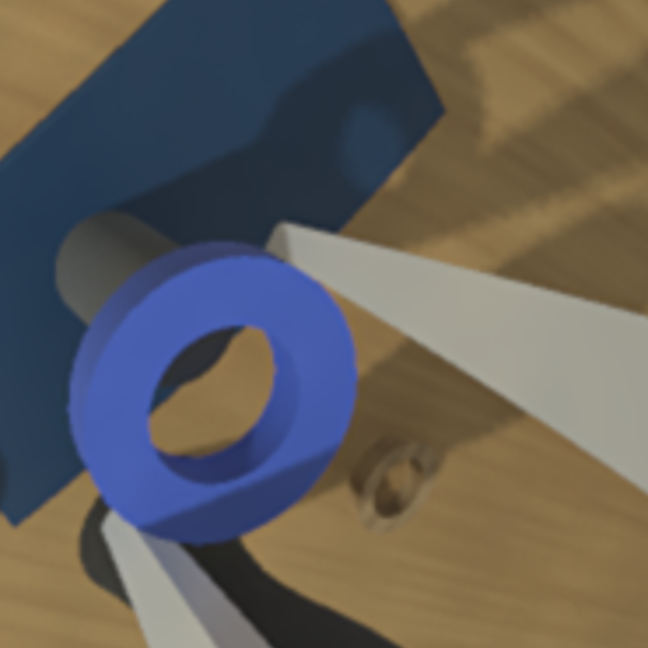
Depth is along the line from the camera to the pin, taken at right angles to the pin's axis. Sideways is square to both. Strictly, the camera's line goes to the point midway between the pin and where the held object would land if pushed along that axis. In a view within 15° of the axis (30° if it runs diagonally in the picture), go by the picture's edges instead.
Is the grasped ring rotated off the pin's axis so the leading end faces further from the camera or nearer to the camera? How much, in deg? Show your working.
If it were straight, the grasped ring would be seen about 38° from end-on
It's seen about 29° from end-on
Its back end leans 38 - 29 = 9° nearer to the camera, so its leading end points further from the camera
=> Further, 9°
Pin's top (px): [182, 326]
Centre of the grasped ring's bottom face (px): [204, 383]
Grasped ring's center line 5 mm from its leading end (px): [218, 398]
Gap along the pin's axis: 10.1 mm
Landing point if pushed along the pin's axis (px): [168, 352]
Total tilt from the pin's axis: 9°
